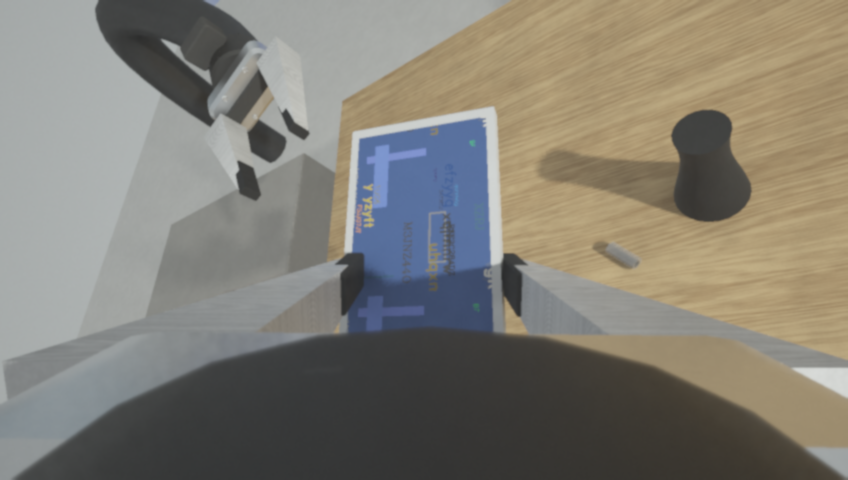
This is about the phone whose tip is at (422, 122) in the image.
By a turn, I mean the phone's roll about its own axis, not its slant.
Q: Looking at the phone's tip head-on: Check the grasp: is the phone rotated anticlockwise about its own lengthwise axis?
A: No
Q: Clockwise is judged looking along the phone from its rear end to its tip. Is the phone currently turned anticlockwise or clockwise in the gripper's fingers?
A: Anticlockwise
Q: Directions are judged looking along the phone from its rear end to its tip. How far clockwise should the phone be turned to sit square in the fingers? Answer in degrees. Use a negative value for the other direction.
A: 18
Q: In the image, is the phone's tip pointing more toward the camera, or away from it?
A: Away
